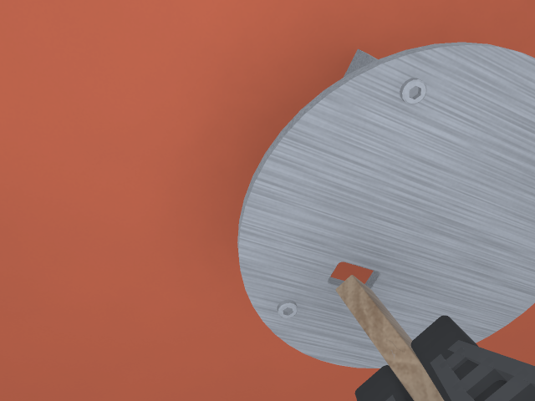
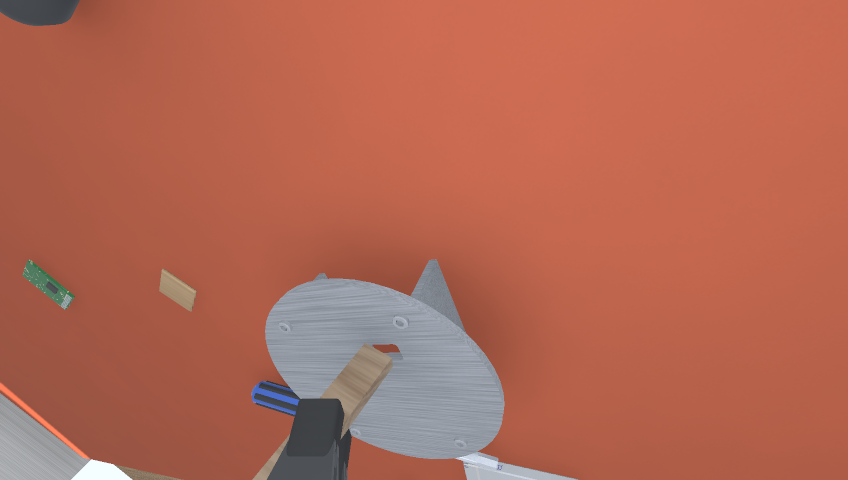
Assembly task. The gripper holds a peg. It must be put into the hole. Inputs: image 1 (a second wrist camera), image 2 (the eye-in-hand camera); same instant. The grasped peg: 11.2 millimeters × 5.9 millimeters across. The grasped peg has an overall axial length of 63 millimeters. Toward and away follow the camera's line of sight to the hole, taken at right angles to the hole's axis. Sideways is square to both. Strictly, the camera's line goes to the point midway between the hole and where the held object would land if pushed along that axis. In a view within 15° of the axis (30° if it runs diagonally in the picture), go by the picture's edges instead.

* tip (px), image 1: [354, 290]
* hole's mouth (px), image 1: [354, 278]
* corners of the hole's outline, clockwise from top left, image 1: [340, 261], [381, 273], [367, 294], [326, 283]
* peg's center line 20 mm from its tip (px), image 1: [400, 350]
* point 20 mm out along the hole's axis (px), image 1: [382, 334]
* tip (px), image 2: [378, 354]
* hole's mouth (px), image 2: [384, 352]
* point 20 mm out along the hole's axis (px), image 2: [358, 403]
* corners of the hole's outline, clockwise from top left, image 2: [364, 345], [395, 344], [404, 360], [373, 360]
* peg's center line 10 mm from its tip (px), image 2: [360, 378]
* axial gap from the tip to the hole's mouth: 3 mm
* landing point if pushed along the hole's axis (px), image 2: [381, 348]
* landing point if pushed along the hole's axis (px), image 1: [351, 283]
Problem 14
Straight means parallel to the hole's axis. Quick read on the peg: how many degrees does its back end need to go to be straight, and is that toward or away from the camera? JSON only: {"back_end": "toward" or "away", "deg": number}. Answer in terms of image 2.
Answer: {"back_end": "toward", "deg": 10.4}
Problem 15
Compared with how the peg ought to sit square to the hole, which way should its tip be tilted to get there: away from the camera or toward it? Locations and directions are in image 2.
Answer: Away from the camera
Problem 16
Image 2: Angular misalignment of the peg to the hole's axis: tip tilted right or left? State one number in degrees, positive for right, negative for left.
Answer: 9.7
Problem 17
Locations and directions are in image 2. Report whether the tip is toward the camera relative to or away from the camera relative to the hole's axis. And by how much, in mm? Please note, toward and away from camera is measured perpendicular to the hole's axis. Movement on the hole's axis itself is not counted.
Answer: 1 mm toward
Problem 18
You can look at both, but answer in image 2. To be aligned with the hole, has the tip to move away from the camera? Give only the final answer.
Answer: yes
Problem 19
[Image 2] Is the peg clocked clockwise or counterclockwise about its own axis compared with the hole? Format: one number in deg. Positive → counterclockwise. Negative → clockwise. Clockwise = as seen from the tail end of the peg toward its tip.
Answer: -23.8
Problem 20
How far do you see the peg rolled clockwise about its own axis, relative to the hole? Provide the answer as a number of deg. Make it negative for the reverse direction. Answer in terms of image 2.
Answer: 23.8
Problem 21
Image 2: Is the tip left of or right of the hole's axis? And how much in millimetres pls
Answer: 1 mm left
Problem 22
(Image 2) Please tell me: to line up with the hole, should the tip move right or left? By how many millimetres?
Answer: 1 mm right
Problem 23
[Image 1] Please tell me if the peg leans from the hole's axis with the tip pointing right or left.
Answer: left
